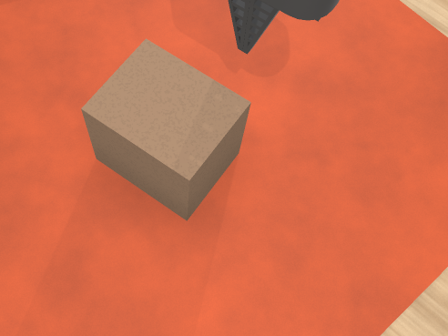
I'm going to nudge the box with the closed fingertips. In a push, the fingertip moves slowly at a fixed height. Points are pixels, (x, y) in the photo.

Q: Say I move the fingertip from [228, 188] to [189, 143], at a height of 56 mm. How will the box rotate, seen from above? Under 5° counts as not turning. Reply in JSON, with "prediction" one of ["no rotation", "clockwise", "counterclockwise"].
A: {"prediction": "no rotation"}
